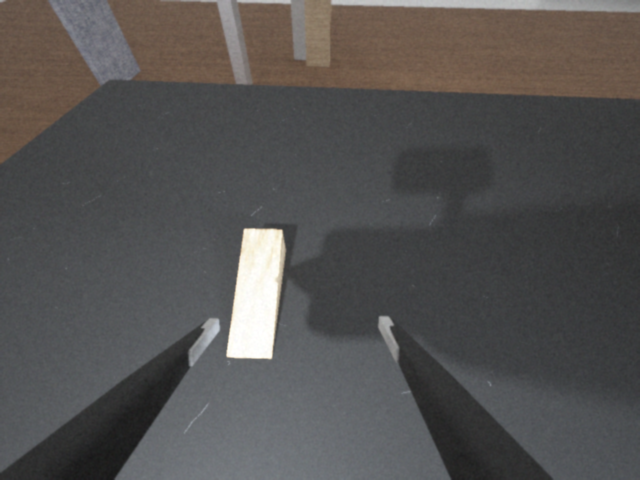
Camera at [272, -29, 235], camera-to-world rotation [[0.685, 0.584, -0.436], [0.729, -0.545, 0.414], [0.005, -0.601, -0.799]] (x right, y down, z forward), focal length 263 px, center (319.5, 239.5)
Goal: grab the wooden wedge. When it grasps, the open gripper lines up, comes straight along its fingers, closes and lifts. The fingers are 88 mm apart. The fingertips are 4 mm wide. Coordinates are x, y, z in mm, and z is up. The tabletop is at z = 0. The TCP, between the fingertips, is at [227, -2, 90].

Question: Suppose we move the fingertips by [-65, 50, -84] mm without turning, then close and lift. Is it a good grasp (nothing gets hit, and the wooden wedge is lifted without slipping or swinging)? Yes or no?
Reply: No

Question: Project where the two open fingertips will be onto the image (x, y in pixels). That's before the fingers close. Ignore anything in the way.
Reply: [255, 271] and [343, 270]
